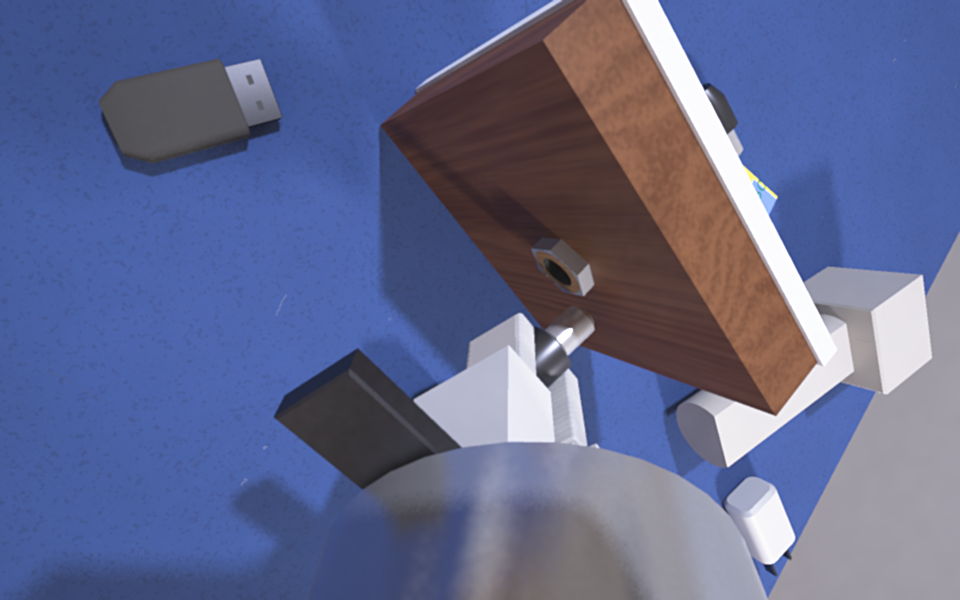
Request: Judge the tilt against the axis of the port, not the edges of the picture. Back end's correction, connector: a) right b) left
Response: a
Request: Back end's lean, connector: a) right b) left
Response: b
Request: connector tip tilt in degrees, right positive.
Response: 4
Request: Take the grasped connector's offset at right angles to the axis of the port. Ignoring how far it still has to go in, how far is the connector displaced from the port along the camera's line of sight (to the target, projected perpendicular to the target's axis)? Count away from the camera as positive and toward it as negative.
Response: +7 mm
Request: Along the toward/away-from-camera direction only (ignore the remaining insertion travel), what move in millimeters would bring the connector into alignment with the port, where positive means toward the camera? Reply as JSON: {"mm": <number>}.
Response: {"mm": 7}
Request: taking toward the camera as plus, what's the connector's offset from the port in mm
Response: -7 mm
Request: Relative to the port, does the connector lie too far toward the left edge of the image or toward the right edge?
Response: It lies too far toward the right edge.
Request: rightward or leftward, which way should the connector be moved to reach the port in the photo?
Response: leftward
